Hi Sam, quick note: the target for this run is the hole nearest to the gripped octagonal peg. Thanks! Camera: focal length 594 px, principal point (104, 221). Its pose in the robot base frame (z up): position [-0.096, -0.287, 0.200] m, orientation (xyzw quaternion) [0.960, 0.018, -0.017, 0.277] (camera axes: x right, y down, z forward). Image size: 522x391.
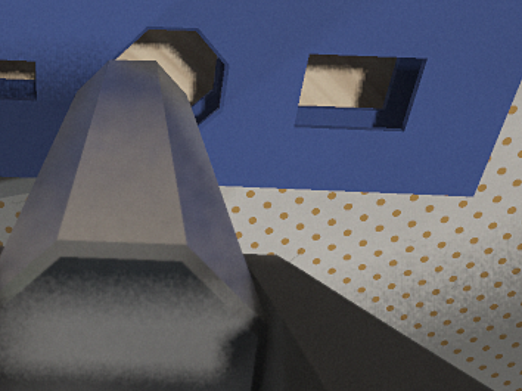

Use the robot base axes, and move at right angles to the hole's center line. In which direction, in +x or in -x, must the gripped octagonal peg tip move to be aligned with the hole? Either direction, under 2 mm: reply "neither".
+x

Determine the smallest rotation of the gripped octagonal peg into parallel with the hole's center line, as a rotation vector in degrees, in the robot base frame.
[8, 1, 0]

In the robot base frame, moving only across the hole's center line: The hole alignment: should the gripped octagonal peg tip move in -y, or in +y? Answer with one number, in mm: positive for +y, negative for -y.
7.6

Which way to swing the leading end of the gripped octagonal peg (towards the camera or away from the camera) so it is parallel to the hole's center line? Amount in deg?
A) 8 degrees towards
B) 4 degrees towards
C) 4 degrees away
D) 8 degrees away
A

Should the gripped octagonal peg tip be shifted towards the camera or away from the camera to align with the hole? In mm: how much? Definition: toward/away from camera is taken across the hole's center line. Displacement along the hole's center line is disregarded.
6.3 mm towards

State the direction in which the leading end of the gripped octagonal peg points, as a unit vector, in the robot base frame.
[0.01, -0.14, -0.99]

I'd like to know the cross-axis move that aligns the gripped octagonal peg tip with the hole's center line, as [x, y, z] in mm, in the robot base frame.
[10.1, 7.6, 0.0]
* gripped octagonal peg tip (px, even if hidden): (130, 114)
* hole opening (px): (167, 86)
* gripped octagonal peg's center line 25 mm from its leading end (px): (129, 138)
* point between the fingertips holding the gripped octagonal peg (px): (122, 264)
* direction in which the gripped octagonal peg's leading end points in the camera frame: [0.05, -0.40, 0.91]
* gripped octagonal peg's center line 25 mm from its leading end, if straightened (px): (130, 152)
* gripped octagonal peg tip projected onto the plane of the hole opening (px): (130, 110)
